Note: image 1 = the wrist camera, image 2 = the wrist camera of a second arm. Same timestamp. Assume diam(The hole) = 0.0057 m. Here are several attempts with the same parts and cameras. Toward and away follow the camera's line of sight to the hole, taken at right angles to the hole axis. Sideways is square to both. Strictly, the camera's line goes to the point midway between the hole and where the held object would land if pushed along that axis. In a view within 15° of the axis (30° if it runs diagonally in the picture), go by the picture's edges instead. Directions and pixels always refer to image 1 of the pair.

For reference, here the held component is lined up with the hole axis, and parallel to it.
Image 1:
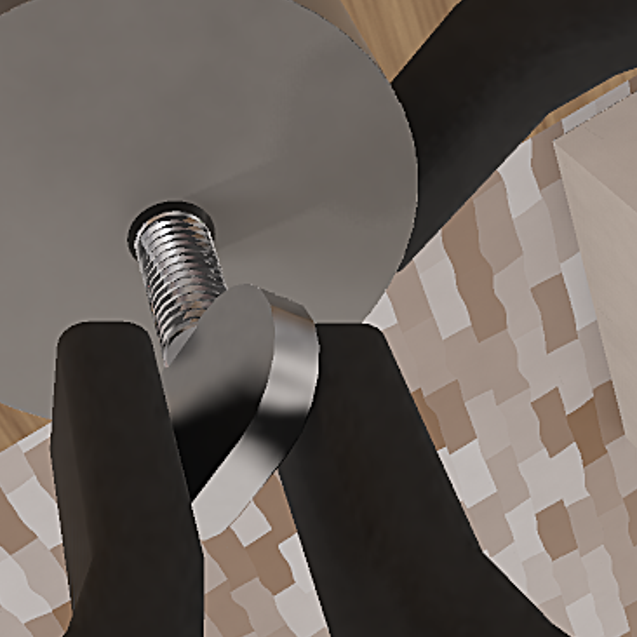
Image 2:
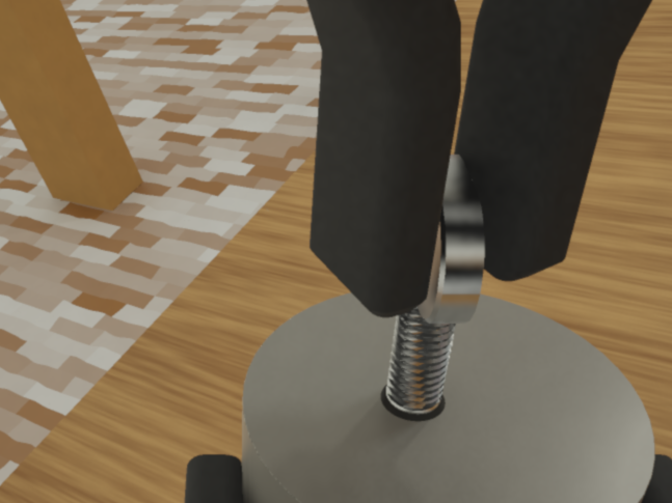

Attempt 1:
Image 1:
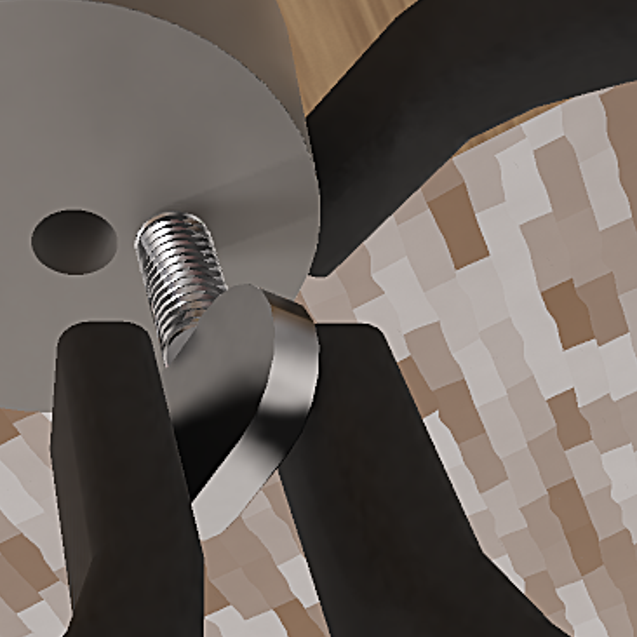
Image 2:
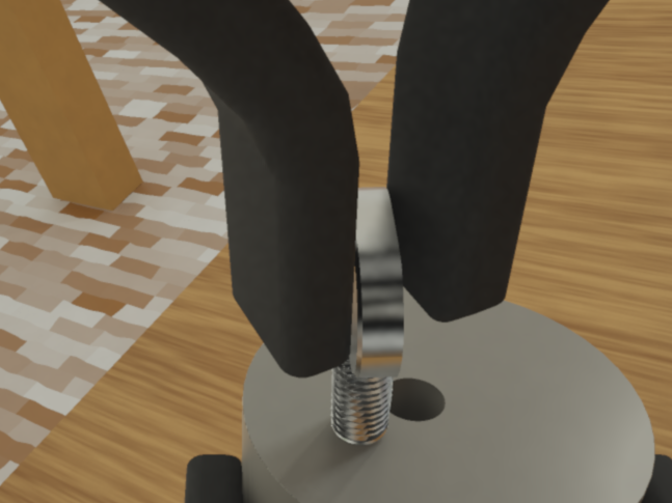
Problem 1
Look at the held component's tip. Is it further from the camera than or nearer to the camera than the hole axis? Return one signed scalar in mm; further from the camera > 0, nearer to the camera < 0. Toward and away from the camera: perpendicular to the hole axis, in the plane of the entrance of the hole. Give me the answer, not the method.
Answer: -1

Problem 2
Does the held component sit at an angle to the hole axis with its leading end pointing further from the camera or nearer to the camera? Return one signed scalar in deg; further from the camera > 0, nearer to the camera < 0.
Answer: 5

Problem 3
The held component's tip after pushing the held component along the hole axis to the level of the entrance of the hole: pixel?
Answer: [171, 235]

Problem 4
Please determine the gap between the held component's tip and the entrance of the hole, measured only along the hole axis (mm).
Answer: 0

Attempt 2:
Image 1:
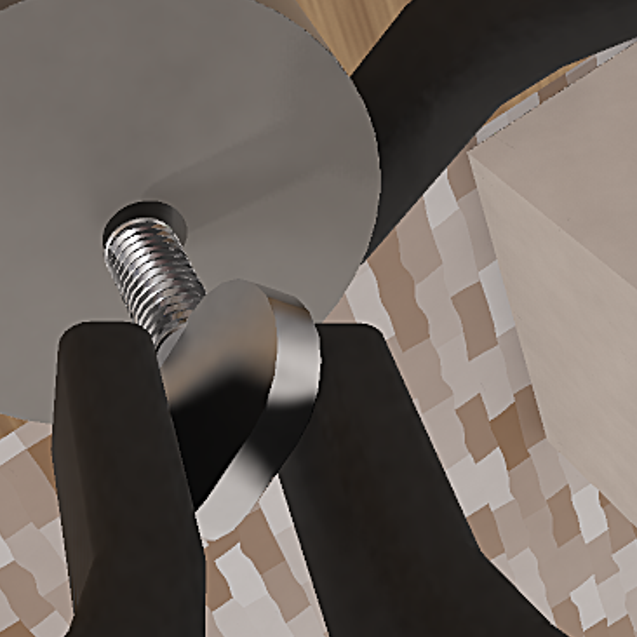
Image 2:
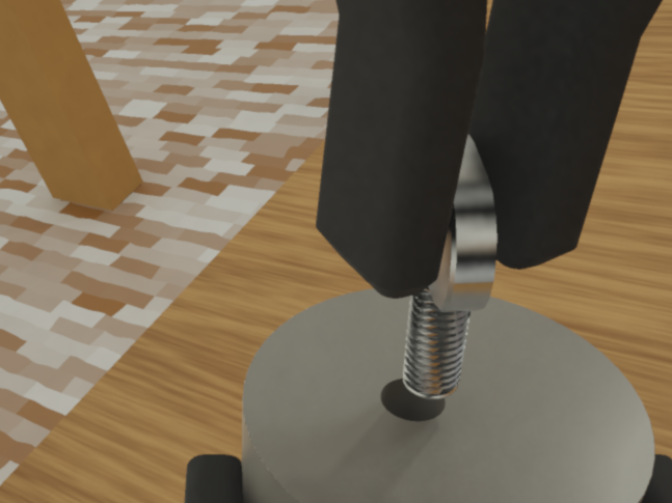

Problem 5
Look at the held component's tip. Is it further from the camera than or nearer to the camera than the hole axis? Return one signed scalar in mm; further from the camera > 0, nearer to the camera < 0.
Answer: -1

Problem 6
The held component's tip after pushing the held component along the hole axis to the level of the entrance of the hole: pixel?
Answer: [132, 226]

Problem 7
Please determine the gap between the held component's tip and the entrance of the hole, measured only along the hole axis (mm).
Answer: 2

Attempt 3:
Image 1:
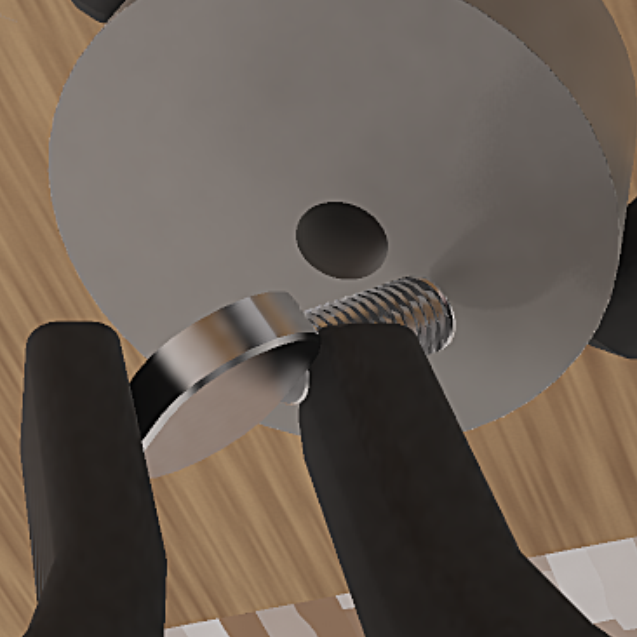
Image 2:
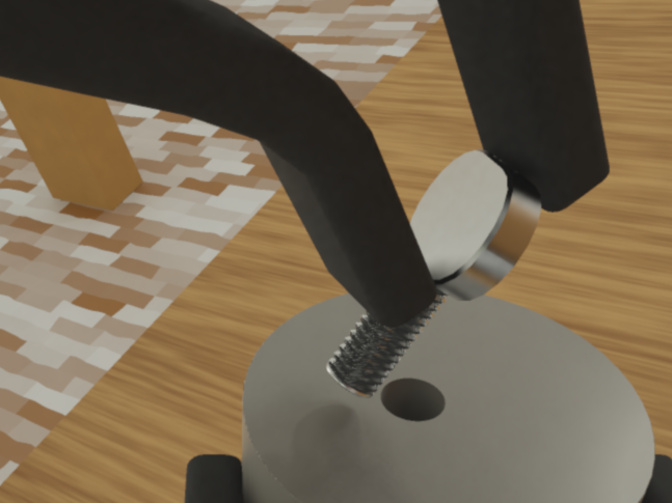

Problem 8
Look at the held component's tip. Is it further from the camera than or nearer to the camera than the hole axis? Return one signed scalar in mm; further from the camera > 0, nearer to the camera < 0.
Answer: 1

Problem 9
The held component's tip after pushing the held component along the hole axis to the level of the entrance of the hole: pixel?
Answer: [433, 287]

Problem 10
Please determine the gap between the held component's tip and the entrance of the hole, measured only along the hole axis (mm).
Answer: 3
